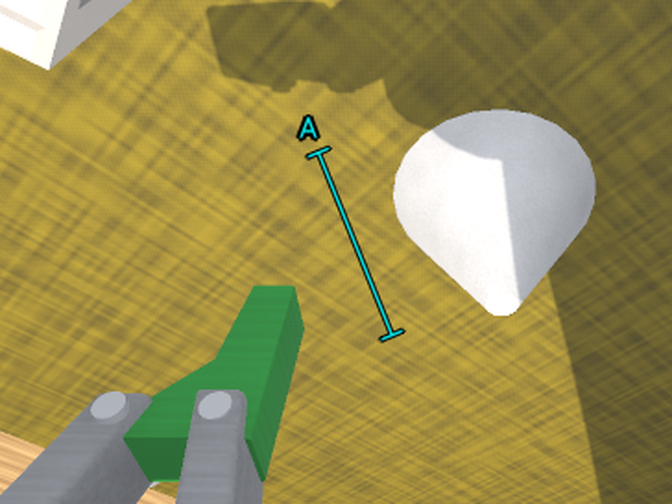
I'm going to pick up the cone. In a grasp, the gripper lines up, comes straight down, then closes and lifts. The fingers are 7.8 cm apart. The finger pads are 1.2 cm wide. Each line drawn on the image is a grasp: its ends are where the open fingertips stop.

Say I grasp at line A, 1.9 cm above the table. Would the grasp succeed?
No
